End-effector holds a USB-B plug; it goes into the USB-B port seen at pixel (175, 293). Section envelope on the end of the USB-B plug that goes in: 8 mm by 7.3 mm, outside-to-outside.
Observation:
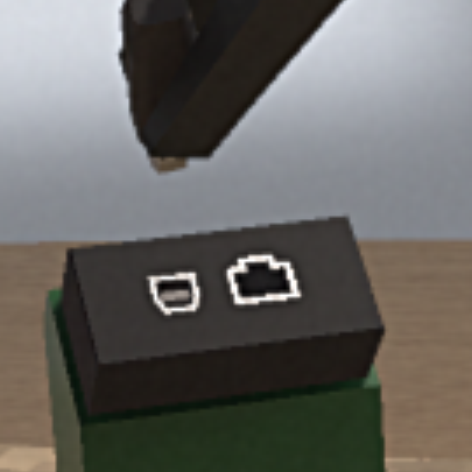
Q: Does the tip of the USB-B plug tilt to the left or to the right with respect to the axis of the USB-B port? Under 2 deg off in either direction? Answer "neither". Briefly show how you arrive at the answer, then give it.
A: Tip at (168, 157)
30 mm back along its center line: (161, 62)
If it were straight, that would be at (188, 59)
The difference has a component of 26.3 px to the left
At about 5.36 px/mm, that's 26.3 / 5.36 = 4.9 mm
Its back end leans asin(4.9 / 30) = 9° that way, so its tip points to the right
So: Right

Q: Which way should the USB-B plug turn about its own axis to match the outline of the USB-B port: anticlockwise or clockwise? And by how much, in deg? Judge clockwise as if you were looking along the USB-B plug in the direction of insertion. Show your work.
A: Across its tip, its midline runs from (149, 161) to (188, 152)
Matched to the USB-B port, that would run from (149, 161) to (188, 153)
So it's rolled about 1° anticlockwise
So: Clockwise, 1 deg

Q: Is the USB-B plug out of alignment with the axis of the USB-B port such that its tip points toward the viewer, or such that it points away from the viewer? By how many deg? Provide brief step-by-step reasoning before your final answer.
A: Tip at (168, 157)
30 mm back along its center line: (161, 62)
If it were straight, that would be at (188, 59)
The difference has a component of 7.1 px toward the viewer
At about 4.12 px/mm, that's 7.1 / 4.12 = 1.7 mm
Its back end leans asin(1.7 / 30) = 3° that way, so its tip points away from the viewer
So: Away, 3 deg

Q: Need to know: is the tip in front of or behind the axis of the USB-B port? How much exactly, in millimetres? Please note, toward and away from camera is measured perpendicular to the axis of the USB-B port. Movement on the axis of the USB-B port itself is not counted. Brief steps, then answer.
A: Tip at (168, 157), USB-B port at (175, 293)
Gap along the axis ≈ 50.4 mm
Pushed straight in, it lands at (140, 297)
Its miss has a component of 11.8 px toward the viewer
Scale that way ≈ 3.78 px/mm
Offset = 11.8 / 3.78 = 3.1 mm
So: In front, 3.1 mm
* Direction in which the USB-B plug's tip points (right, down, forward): [0.06, 0.50, 0.87]
